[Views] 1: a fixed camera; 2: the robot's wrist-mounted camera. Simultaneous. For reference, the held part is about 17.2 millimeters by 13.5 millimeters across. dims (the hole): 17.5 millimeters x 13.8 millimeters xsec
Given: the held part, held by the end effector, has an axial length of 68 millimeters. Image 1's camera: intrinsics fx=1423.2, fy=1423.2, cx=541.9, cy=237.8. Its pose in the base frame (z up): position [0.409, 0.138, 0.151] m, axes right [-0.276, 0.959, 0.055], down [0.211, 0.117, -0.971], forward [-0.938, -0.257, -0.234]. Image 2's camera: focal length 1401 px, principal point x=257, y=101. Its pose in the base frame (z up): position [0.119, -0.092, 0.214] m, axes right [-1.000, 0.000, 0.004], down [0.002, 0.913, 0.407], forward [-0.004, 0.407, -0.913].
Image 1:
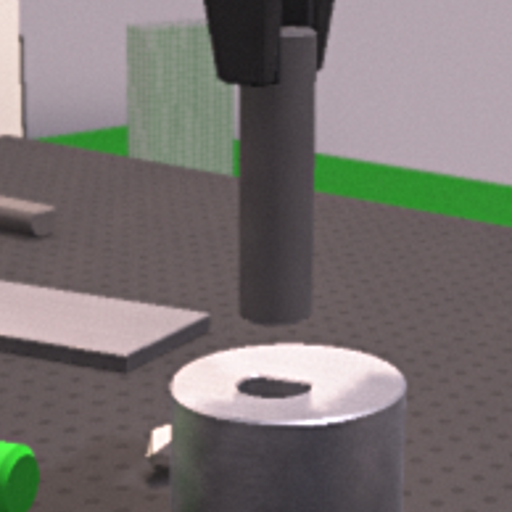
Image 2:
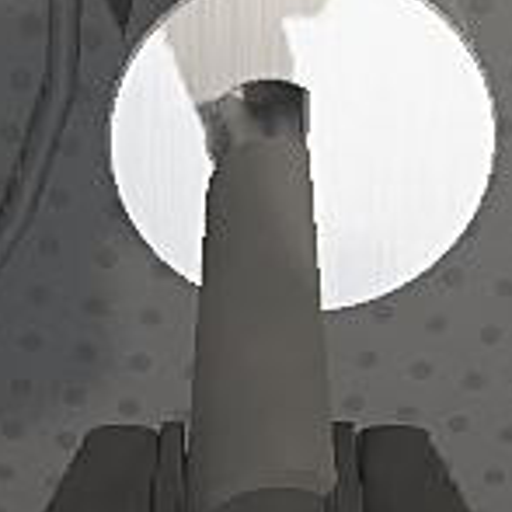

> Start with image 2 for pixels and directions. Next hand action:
It's lined up and straight, so guide it straight in.
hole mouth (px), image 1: x=274, y=384
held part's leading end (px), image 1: x=275, y=316
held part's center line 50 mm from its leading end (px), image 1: x=277, y=105
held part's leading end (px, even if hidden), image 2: x=271, y=193
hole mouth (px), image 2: x=269, y=138
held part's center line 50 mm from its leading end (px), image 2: x=276, y=429
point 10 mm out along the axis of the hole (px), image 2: x=270, y=169
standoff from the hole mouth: 16.9 mm
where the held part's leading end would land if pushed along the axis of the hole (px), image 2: x=270, y=137
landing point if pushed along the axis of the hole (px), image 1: x=274, y=384
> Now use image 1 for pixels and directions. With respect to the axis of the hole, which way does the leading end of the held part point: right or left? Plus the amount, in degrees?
0°
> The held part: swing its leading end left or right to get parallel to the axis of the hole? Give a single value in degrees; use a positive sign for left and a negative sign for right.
0
